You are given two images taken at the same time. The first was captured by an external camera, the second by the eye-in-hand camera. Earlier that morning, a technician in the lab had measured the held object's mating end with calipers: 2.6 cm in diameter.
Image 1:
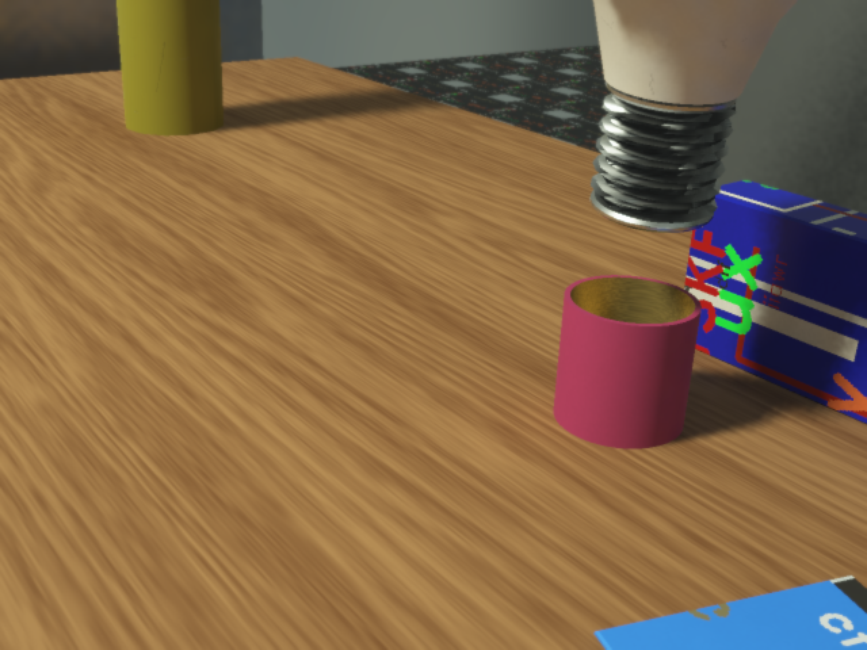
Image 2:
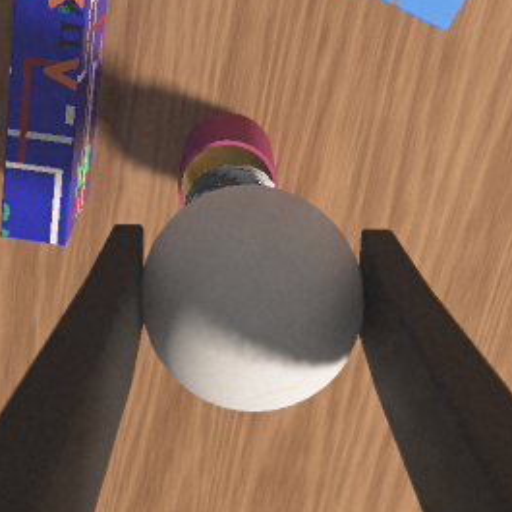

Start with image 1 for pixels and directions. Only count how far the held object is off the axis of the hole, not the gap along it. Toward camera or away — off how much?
2.3 mm toward the camera.

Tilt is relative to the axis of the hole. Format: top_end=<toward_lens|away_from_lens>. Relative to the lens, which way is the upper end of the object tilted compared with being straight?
top_end=toward_lens

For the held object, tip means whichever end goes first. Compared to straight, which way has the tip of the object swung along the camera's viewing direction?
Away from the camera

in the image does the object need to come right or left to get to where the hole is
left

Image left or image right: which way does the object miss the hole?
Image right

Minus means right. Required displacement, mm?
1.5 mm

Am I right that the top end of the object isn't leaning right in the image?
No

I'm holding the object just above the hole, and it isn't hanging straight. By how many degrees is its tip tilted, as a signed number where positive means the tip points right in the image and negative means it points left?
-2.3°

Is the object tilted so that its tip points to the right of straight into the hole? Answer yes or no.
no
